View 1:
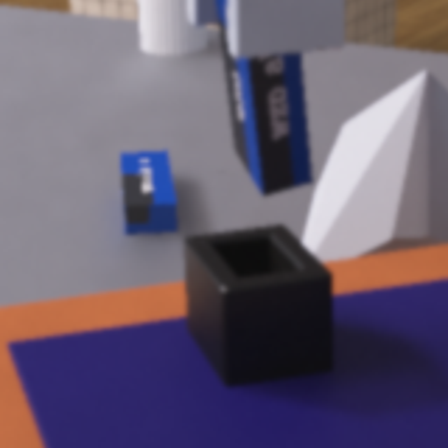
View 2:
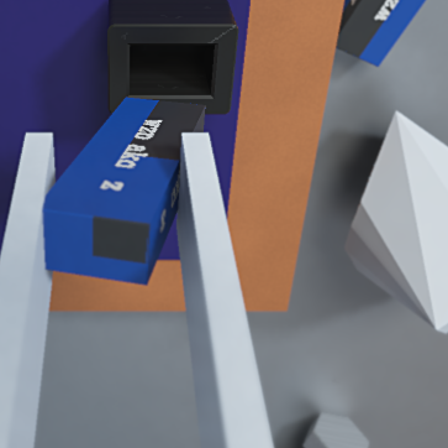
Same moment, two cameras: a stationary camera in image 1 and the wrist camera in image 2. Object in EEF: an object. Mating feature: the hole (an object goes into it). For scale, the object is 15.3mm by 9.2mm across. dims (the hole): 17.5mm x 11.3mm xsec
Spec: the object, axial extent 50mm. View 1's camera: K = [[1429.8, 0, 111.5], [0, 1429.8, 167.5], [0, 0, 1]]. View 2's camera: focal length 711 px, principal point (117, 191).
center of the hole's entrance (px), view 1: (255, 254)
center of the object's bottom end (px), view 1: (273, 167)
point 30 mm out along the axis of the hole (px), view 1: (251, 95)
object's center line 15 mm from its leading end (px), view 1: (265, 96)
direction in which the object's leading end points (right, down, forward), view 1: [0.15, 0.81, 0.57]
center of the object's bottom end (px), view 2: (164, 123)
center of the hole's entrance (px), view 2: (171, 71)
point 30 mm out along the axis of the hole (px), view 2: (182, 145)
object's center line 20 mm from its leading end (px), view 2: (141, 162)
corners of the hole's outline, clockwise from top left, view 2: (129, 46), (215, 46), (211, 96), (129, 96)
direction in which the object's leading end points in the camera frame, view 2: [0.25, -0.41, 0.88]
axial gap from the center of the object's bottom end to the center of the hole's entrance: 17.0 mm
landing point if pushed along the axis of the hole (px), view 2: (159, 84)
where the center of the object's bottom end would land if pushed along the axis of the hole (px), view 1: (274, 257)

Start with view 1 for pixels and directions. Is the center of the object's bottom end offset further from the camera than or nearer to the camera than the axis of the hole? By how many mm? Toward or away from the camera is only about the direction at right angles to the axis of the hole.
1.3 mm nearer

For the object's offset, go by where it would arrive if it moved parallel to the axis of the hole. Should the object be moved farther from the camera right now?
Yes

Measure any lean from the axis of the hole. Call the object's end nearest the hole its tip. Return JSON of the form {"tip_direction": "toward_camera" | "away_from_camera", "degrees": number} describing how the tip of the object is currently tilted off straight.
{"tip_direction": "away_from_camera", "degrees": 16.7}

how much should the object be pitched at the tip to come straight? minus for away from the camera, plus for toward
+16.7°

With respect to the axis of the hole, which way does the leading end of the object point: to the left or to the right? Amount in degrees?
4.3° right
